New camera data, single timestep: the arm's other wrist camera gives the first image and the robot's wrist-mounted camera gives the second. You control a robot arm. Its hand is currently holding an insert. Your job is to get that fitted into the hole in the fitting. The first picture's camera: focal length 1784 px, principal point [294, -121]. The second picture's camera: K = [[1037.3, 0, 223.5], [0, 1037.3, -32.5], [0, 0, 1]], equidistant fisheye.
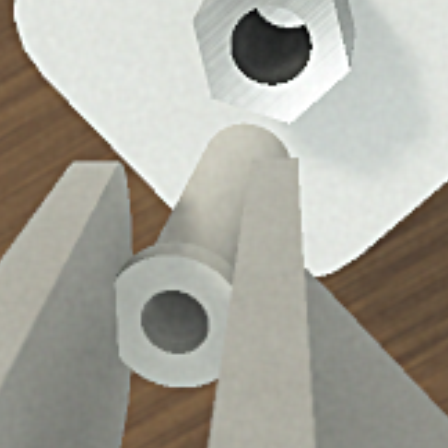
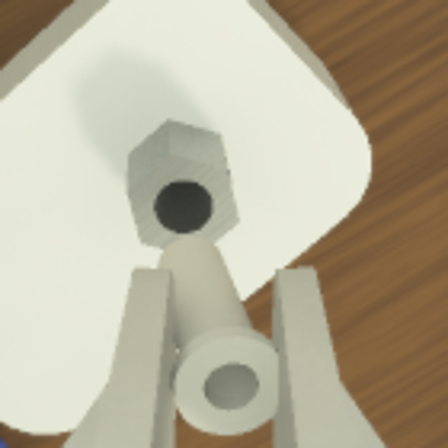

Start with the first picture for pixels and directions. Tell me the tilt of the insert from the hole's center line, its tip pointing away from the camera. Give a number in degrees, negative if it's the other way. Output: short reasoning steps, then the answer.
Tip at [247, 165]
20 mm back along its center line: [195, 277]
If it were straight, that would be at [219, 259]
The difference has a component of 24.3 px farther from the camera
At about 13.01 px/mm, that's 24.3 / 13.01 = 1.9 mm
Its back end leans asin(1.9 / 20) = 5° that way, so its tip points closer to the camera
Final answer: -5

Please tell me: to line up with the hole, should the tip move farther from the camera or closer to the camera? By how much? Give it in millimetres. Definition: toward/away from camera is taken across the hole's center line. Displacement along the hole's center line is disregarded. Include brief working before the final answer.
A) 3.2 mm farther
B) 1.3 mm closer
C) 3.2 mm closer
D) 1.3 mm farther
The first picture: tip at [247, 165], hole at [271, 45]
The second picture: tip at [190, 267], hole at [183, 207]
Let g be the gap along the axis, d the offset away from the first picture's camera, and s the offset to the right in the first picture
s ≈ 1.1 mm
In the first picture it looks 10.0 mm out along the axis: 0.29 g + 0.96 d - 0.01 s = 10.0
In the second picture it looks 6.7 mm out along the axis: 0.41 g - 0.85 d - 0.33 s = 6.7
Solving: g = 23.9 mm, d = 3.2 mm
Final answer: C

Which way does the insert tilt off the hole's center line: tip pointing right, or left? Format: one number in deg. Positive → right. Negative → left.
4

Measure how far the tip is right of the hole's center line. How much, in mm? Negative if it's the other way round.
1.1

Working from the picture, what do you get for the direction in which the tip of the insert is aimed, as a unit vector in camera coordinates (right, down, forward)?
[0.16, -0.25, 0.95]

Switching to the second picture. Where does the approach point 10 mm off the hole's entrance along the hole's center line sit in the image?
[186, 240]

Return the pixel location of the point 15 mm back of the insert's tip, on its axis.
[211, 328]

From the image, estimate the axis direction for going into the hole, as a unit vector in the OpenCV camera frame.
[-0.07, -0.19, 0.98]

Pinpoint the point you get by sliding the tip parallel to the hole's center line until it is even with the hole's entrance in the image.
[183, 183]

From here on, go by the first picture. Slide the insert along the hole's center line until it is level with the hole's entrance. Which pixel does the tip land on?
[272, 80]
